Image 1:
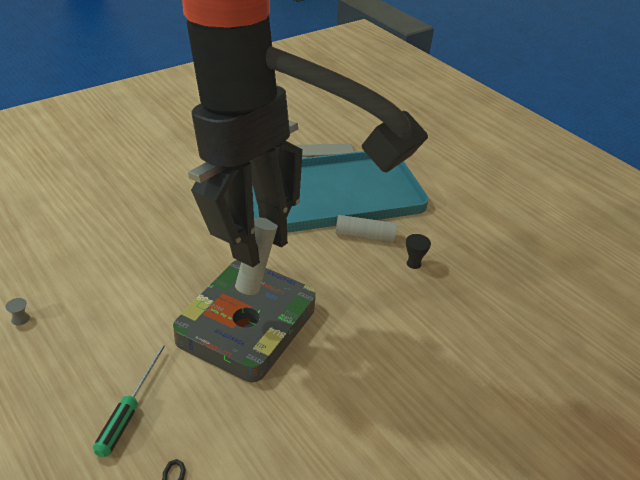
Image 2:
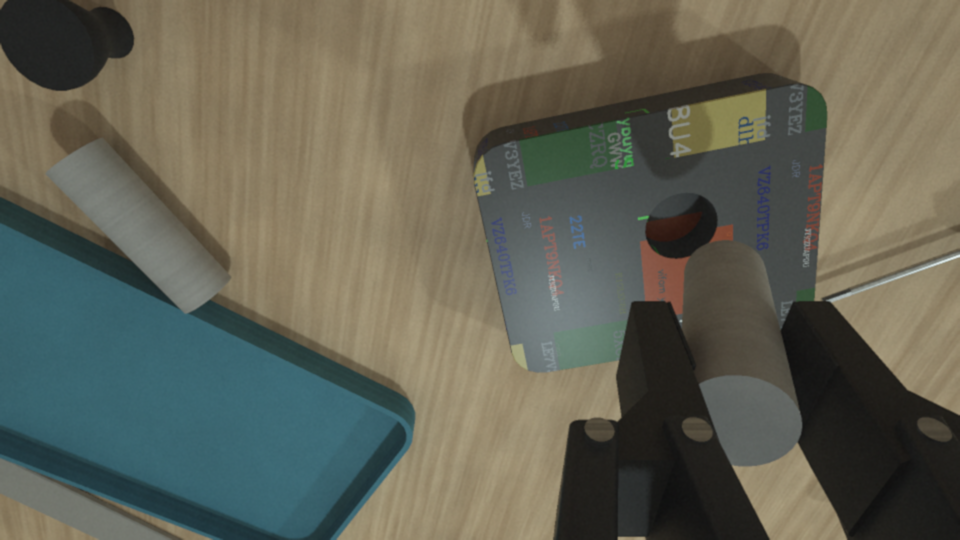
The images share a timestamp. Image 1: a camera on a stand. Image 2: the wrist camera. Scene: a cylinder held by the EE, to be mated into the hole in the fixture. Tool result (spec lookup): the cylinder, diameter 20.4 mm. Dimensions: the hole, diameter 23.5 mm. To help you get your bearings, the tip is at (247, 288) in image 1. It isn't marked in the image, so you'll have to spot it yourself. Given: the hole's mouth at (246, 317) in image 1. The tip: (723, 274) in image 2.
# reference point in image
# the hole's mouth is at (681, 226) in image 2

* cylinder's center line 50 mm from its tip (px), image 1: (261, 235)
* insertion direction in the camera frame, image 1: [-0.07, 0.76, 0.65]
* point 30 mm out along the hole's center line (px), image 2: (714, 268)
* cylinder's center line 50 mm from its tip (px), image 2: (734, 385)
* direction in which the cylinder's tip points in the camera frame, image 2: [0.32, -0.43, 0.85]
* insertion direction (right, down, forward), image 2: [0.00, -0.46, 0.89]
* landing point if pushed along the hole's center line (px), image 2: (681, 222)
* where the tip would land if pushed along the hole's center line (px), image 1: (247, 318)

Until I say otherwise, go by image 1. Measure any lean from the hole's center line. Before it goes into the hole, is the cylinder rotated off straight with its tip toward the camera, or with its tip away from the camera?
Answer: It's rotated with its tip toward the camera.

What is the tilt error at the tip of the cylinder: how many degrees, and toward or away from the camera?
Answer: 13° toward the camera

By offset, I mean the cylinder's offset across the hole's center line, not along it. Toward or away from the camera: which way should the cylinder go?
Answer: Away from the camera

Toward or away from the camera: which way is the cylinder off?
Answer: Toward the camera

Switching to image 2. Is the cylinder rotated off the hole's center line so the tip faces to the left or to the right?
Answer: right

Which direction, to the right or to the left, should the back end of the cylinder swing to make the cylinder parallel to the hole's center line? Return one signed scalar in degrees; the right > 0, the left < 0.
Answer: +19
